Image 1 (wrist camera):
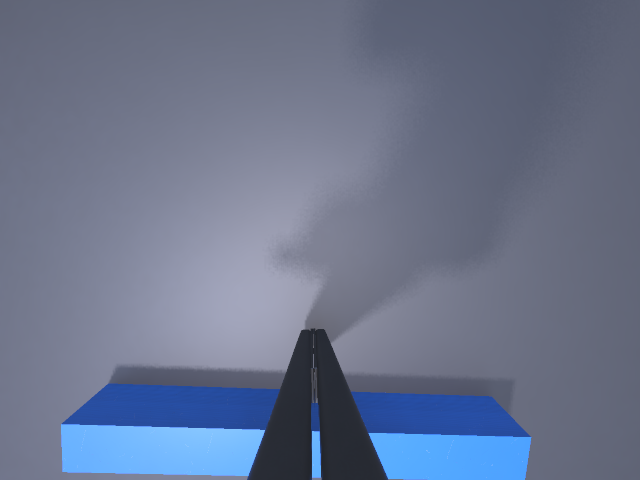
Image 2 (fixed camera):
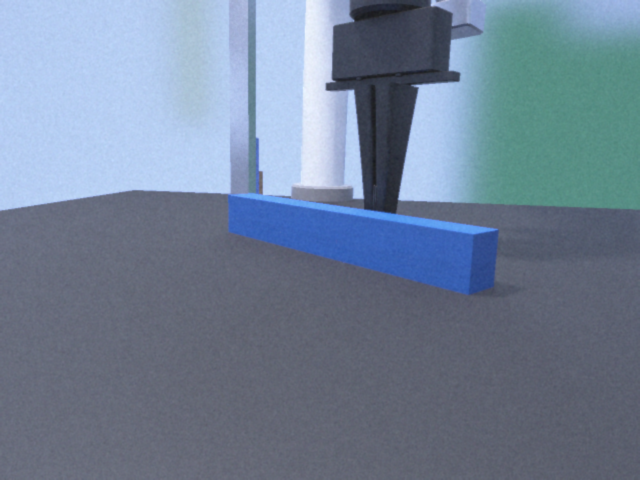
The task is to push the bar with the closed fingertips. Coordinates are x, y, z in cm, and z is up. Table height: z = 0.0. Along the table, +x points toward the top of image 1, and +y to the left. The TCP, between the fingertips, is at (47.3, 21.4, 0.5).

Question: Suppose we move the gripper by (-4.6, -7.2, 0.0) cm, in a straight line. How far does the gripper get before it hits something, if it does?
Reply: About 4.7 cm

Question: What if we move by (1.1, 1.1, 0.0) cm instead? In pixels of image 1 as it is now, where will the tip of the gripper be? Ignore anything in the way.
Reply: (293, 323)
